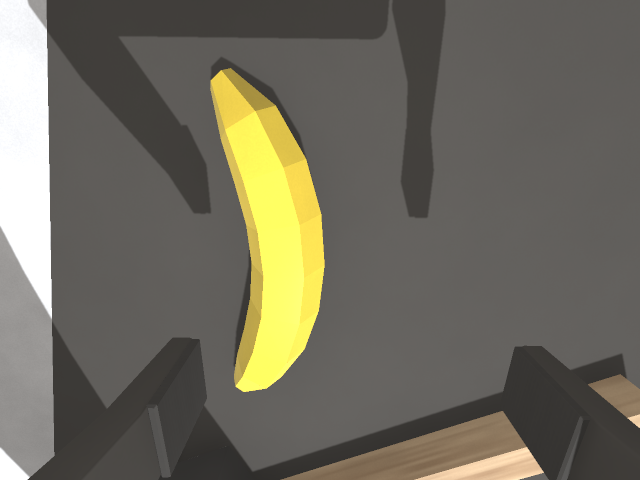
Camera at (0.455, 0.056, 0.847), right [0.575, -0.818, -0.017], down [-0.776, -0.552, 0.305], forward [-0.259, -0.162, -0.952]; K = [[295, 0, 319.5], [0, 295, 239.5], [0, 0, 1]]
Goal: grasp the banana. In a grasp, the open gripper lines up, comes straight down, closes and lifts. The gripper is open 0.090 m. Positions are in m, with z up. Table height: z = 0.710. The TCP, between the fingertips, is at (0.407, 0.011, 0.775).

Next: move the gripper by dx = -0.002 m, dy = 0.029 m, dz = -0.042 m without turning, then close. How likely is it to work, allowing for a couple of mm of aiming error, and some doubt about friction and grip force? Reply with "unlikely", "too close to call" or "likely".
too close to call
